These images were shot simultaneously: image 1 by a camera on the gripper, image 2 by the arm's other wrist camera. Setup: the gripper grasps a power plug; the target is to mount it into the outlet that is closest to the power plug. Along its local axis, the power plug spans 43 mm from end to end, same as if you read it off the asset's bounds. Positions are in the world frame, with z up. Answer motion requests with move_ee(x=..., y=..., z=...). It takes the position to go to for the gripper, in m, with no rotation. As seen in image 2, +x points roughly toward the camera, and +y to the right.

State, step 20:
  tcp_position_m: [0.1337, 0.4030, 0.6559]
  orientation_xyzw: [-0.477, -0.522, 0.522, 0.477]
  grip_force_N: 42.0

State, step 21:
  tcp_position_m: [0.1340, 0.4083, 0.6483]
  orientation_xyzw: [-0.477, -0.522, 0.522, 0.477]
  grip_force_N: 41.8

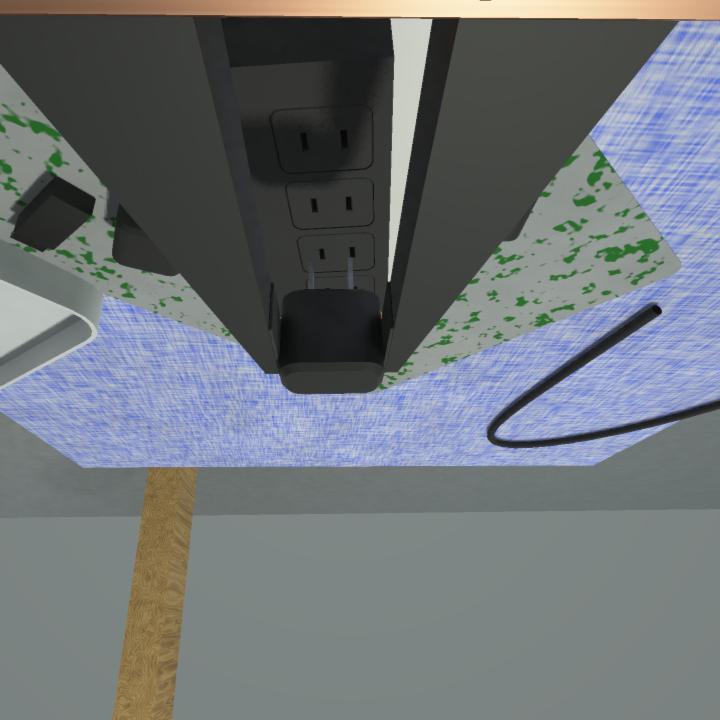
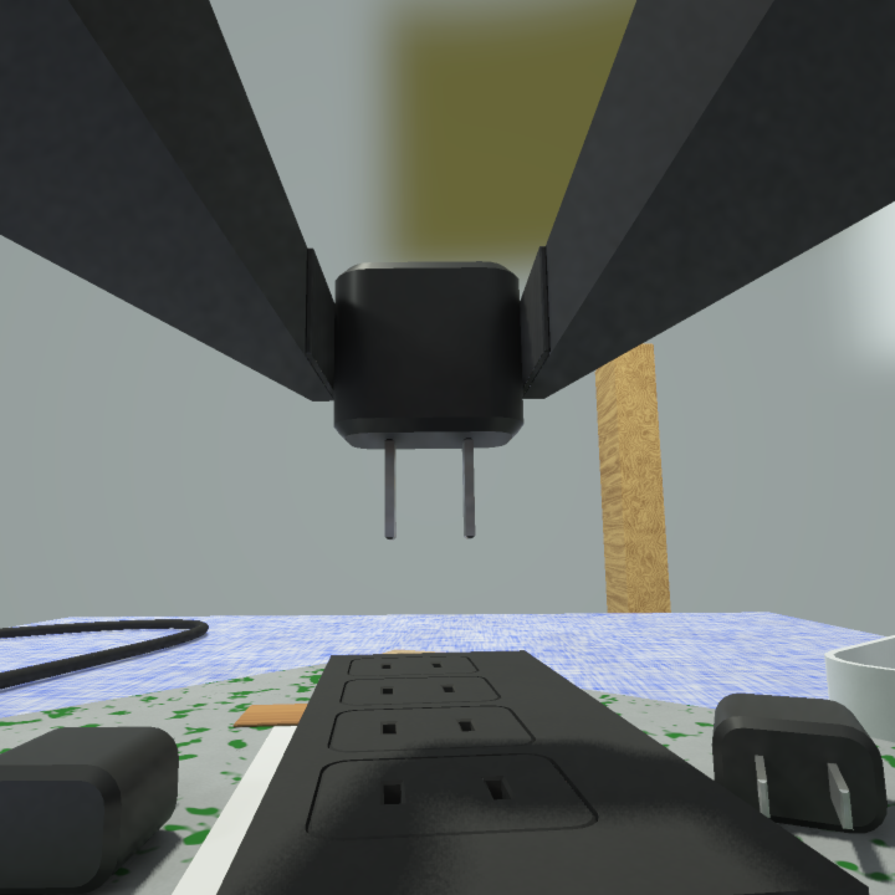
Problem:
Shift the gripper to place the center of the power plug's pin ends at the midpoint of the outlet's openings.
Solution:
move_ee(x=0.1282, y=0.4072, z=0.6182)

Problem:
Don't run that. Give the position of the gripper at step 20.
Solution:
[0.1337, 0.4030, 0.6559]
